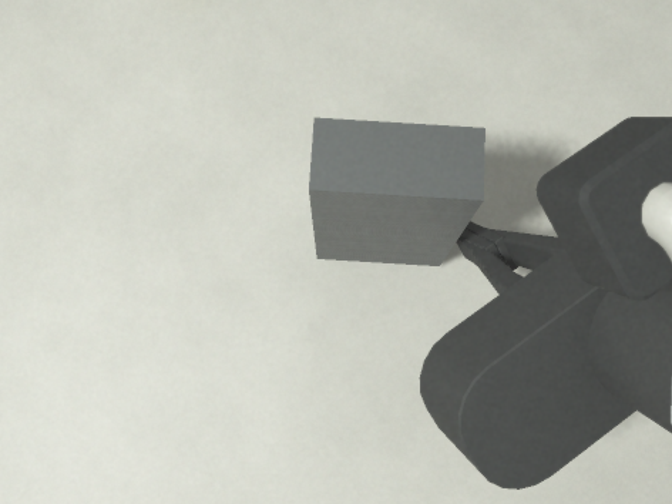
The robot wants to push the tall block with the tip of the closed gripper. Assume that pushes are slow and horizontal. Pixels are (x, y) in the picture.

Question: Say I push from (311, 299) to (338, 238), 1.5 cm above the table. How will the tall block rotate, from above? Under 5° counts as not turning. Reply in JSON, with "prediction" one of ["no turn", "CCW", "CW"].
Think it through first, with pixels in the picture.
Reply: In the picture, it goes mostly up.
The center of mass is at (387, 204). Projected to the push's height, it's at (381, 230).
The push's line passes left of the center of mass.
Pushing up, left of the center of mass, turns it clockwise.
Answer: {"prediction": "CW"}
